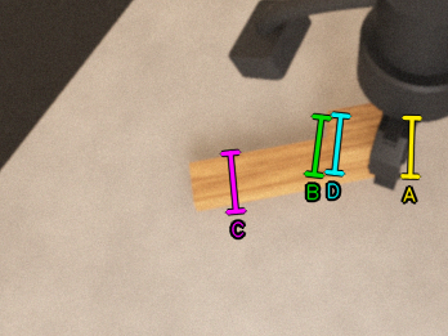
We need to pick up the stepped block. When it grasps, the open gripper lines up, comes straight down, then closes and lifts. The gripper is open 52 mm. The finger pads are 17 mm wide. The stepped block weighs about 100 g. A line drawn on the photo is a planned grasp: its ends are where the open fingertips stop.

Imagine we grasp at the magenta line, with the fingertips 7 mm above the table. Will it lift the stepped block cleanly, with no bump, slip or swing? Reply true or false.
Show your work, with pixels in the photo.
Open fingertips: [230, 153] and [236, 211]
Way in: clear.
The fingers overlap it by 11 mm from their tips.
Width at the pads: 35 mm
Once gripped, the pads press on it head-on.
Weight: about 100 g
Center of mass: [318, 156], 71 mm horizontally from the middle of where it's gripped
The pads can hold that.
Answer: true
